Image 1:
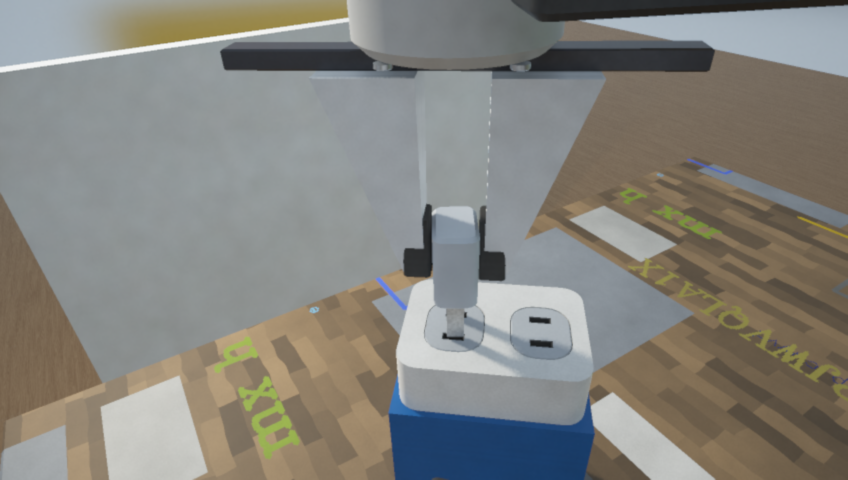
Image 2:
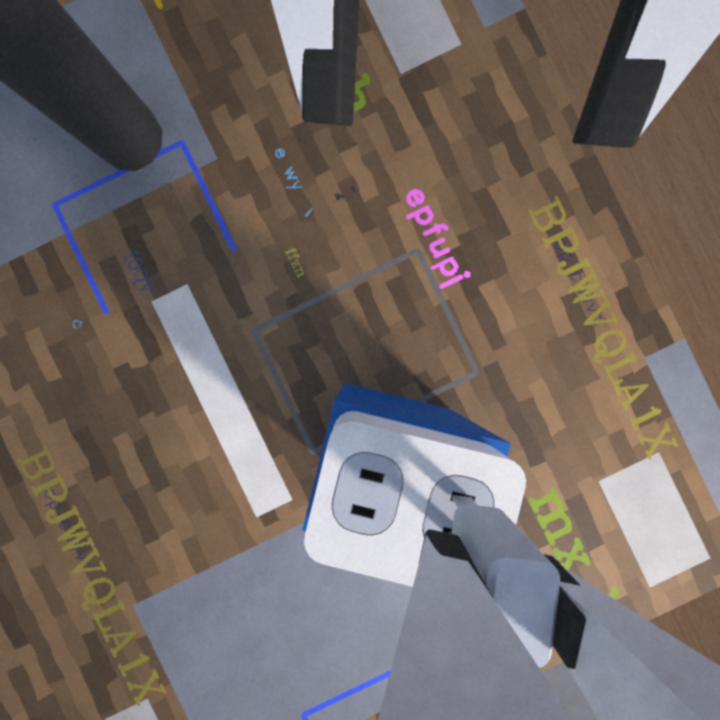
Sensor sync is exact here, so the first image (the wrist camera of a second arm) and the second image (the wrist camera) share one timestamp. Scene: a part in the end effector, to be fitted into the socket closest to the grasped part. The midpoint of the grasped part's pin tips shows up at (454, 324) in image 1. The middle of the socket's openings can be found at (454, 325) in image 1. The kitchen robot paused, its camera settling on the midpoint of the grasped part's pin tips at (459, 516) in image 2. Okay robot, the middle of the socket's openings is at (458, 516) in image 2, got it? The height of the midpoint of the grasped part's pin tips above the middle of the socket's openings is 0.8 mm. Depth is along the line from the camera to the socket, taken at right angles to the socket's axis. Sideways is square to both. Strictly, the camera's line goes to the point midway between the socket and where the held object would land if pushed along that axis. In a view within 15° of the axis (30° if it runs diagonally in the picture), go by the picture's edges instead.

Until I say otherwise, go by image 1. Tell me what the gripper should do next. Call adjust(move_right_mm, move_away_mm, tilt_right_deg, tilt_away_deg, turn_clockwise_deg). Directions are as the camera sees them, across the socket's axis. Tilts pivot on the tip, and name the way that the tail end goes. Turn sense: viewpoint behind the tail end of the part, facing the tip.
adjust(0.1, 0.4, 0, 0, 8)
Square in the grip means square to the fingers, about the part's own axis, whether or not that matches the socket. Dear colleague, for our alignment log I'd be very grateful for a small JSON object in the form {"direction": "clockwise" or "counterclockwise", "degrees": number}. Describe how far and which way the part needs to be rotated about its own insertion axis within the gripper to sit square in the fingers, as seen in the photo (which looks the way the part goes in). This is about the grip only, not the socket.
{"direction": "clockwise", "degrees": 6}
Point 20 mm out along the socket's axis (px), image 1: (455, 284)
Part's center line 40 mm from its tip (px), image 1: (454, 236)
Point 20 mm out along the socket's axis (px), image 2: (478, 548)
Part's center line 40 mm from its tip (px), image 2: (510, 597)
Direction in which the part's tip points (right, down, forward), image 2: [0.00, 0.00, 1.00]
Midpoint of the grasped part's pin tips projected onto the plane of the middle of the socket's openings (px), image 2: (458, 515)
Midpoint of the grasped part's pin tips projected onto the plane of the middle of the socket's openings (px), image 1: (454, 325)
